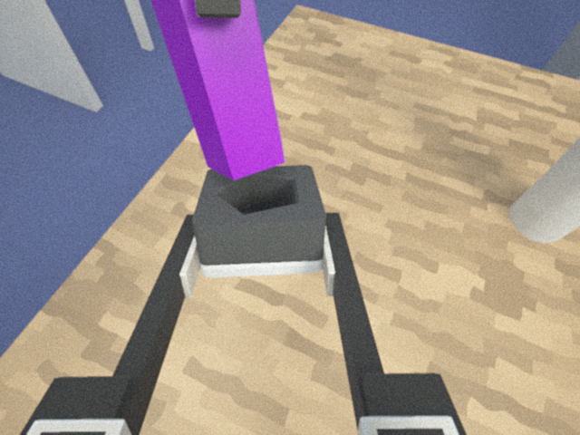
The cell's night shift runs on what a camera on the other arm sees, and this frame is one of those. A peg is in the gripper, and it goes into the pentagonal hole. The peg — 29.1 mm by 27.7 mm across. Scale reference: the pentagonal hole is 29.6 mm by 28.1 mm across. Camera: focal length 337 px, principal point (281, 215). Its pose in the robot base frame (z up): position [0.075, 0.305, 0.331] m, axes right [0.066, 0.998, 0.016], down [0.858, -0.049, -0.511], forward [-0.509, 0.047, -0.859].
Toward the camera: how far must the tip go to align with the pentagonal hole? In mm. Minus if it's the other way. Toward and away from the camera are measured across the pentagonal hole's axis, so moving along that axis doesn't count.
5

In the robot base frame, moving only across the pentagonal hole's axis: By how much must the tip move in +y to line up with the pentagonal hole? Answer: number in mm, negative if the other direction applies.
3

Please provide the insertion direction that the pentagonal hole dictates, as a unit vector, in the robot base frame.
[0.44, 0.00, -0.90]

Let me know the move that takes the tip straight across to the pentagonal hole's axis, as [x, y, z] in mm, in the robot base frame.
[4.2, 3.2, 2.1]

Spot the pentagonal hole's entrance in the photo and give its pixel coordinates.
(259, 190)

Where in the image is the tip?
(249, 158)

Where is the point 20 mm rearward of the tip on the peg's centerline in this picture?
(234, 102)

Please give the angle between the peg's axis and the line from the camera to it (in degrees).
67.2

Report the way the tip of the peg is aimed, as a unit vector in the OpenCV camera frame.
[0.18, 0.81, 0.55]

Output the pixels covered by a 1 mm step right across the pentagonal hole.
2.8

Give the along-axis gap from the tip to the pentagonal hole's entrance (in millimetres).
10

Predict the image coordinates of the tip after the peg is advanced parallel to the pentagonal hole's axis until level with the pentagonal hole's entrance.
(251, 184)

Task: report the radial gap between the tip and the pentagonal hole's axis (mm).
6
